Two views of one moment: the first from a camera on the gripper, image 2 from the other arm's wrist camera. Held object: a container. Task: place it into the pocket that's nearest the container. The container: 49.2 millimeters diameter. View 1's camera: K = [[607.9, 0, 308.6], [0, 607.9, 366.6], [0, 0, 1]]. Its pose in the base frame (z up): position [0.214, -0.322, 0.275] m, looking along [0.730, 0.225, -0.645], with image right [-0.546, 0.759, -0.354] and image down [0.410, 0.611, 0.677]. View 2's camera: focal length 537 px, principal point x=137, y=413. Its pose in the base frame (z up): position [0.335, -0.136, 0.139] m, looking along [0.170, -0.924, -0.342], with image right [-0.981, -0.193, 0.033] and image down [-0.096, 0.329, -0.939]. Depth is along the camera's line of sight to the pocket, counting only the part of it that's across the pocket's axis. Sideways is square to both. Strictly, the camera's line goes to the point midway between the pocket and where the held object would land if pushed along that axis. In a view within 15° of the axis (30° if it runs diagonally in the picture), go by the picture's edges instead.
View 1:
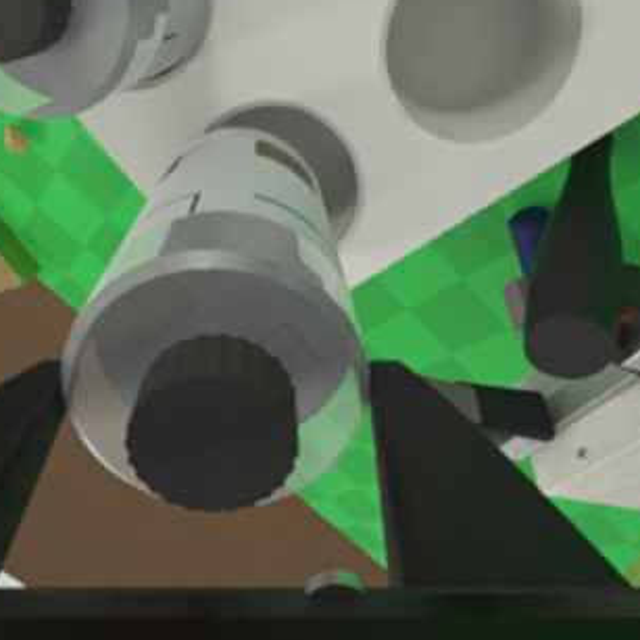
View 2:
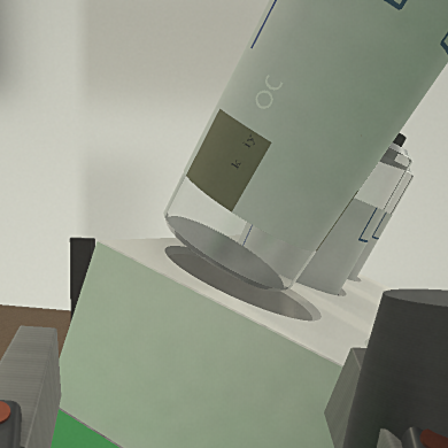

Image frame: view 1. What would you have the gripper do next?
Tilt the container's rear end 6° to the left and 6° away from the viewer, pivoting on its leading end. Move the container 7.4 mm to the right and 7.6 mm toward the viewer. Then slide it straight in.
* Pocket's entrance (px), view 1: x=275, y=195
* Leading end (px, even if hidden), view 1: x=241, y=211
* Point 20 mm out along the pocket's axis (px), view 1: x=267, y=217
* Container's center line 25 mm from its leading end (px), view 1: x=238, y=238
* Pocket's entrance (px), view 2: x=243, y=280
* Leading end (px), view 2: x=225, y=252
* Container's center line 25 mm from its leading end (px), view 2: x=268, y=180
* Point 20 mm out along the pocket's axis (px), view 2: x=271, y=221
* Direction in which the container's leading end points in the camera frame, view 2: [-0.44, 0.73, 0.53]
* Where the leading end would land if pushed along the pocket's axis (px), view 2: x=219, y=267
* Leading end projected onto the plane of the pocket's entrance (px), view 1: x=244, y=205
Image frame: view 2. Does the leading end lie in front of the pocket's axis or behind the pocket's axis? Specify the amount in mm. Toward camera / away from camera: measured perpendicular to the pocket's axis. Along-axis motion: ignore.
5.3 mm behind
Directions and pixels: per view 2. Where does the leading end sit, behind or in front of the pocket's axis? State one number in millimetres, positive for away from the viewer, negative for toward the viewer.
5.3
